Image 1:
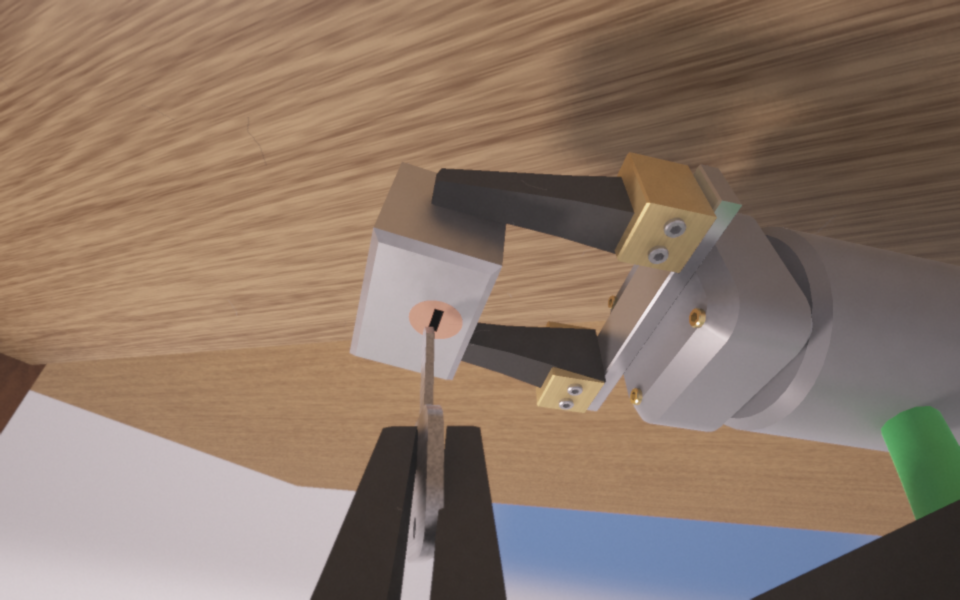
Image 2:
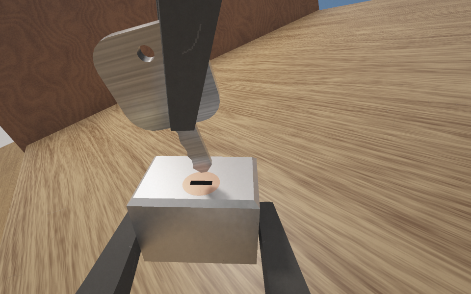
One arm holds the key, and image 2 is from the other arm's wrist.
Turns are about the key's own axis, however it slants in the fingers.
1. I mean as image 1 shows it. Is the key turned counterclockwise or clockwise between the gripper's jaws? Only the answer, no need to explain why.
clockwise
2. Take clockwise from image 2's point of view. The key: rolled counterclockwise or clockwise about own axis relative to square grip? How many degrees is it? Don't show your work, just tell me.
16° clockwise
